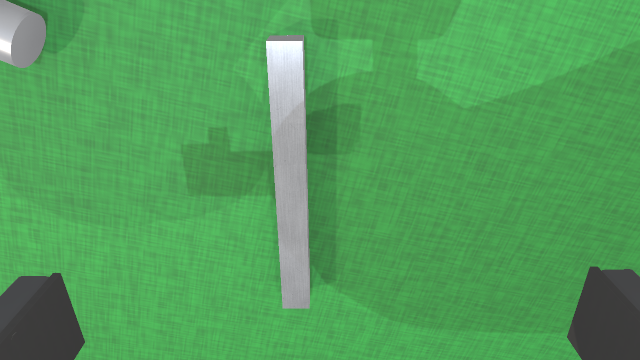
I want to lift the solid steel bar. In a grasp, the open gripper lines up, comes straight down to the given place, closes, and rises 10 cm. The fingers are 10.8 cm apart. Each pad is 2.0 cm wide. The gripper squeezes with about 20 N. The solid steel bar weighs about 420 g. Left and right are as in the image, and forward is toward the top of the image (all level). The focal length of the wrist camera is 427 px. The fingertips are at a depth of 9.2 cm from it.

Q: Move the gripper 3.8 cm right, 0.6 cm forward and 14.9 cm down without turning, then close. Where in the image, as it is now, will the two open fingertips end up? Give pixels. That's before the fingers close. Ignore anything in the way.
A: (291, 97) and (498, 94)

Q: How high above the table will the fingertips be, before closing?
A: 0.6 cm

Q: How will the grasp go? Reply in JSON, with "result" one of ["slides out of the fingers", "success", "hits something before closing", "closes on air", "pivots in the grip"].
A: {"result": "hits something before closing"}

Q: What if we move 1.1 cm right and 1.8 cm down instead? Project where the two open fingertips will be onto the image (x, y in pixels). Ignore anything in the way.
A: (154, 258) and (583, 253)

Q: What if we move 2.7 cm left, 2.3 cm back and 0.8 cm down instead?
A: (6, 355) and (429, 351)
